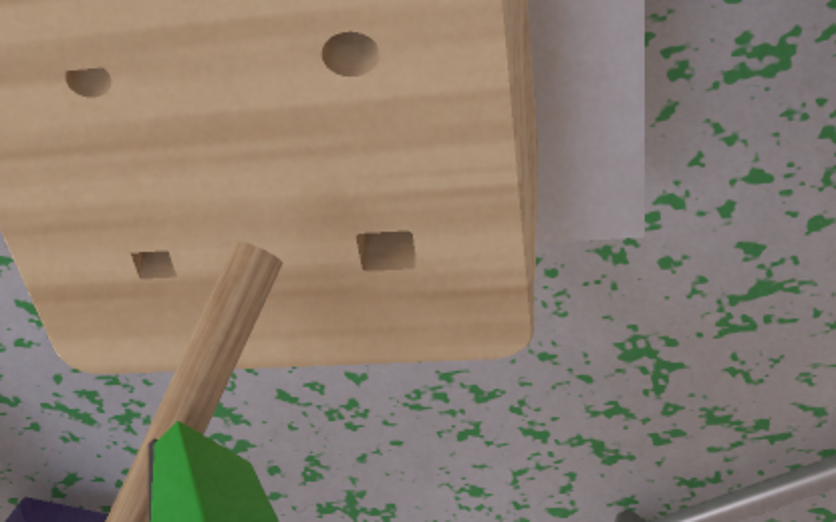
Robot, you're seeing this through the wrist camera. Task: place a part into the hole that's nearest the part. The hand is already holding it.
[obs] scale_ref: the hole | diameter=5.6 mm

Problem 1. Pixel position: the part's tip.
[259, 253]

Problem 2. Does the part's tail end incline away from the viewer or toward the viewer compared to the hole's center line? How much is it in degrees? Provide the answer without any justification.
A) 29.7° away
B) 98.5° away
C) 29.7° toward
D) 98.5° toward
A

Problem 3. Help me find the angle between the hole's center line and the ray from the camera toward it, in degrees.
41.1°

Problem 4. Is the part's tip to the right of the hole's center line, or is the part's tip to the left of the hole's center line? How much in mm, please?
left, 6.1 mm

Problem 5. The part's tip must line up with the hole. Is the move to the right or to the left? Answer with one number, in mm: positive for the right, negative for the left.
+6.1

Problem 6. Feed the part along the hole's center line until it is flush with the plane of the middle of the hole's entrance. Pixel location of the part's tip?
[283, 87]

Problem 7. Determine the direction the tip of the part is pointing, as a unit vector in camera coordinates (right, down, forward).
[0.42, -0.91, 0.04]

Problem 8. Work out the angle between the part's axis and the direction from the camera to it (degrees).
78.7°

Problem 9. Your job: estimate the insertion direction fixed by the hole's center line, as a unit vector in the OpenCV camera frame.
[0.15, -0.82, 0.55]

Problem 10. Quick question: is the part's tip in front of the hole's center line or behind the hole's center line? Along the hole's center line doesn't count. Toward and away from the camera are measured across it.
behind

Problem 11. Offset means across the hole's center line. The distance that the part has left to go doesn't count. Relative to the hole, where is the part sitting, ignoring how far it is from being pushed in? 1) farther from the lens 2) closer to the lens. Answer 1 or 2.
1

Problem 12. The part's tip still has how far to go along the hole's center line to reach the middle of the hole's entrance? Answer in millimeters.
21.9 mm

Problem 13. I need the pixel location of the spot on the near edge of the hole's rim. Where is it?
[354, 31]

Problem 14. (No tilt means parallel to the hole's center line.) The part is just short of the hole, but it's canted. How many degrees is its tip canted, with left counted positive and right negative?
-17.2°

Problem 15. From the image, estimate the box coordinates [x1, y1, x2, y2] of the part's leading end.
[235, 241, 282, 264]

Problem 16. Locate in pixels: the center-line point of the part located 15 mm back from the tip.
[189, 402]

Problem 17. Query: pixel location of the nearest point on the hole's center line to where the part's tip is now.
[331, 223]

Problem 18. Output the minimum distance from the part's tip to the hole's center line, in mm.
7.9 mm
